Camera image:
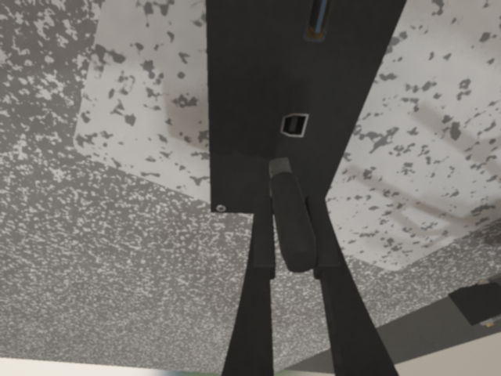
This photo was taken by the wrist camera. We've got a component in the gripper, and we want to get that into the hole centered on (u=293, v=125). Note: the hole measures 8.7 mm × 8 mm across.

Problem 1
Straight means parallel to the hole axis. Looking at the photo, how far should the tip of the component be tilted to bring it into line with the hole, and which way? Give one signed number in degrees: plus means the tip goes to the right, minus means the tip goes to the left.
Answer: 3°
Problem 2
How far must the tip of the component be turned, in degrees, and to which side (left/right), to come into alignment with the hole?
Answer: 3 degrees, right
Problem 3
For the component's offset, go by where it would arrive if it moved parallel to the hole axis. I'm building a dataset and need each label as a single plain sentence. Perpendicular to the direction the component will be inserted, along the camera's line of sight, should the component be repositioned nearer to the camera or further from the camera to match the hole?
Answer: It should be repositioned nearer to the camera.
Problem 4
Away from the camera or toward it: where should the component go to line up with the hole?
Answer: Toward it
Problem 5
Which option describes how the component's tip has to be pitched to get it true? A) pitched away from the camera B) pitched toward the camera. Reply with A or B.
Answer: B
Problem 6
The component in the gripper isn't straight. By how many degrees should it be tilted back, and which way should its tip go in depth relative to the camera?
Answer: 2°, tip toward the camera
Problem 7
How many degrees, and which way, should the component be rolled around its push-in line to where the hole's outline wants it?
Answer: 8° clockwise.
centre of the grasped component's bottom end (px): (278, 165)
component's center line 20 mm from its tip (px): (286, 200)
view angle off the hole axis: 33°
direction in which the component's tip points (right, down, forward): [-0.07, -0.67, 0.74]
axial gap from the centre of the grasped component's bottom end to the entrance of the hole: 7 mm
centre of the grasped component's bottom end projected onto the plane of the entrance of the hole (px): (276, 154)
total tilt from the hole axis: 3°
